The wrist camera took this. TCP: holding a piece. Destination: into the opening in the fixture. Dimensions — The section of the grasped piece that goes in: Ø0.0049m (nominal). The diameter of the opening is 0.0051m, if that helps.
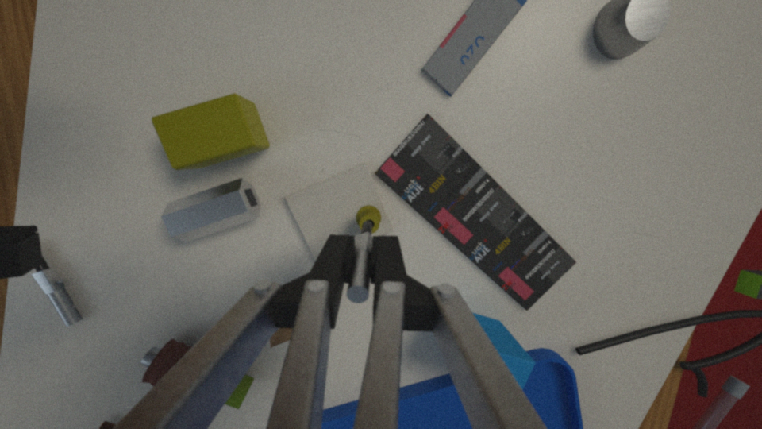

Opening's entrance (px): x=369, y=224
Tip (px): x=367, y=225
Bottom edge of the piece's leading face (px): x=367, y=229
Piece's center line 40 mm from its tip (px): x=359, y=278
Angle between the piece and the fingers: 0°
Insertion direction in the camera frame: [-0.07, -0.20, 0.98]
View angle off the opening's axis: 13°
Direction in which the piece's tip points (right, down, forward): [0.02, -0.42, 0.91]
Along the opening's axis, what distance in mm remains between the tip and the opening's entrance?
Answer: Hard to tell from nearly end-on: about 9 to 25 mm. A side view would help.
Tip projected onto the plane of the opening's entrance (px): x=366, y=219
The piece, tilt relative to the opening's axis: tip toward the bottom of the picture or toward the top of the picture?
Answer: Up
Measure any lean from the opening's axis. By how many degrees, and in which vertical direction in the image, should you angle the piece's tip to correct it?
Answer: 14° down
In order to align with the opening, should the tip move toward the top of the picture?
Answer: No
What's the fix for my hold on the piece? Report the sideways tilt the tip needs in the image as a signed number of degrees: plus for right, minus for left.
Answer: -5°
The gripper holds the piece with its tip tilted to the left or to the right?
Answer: The tip is tilted to the right.
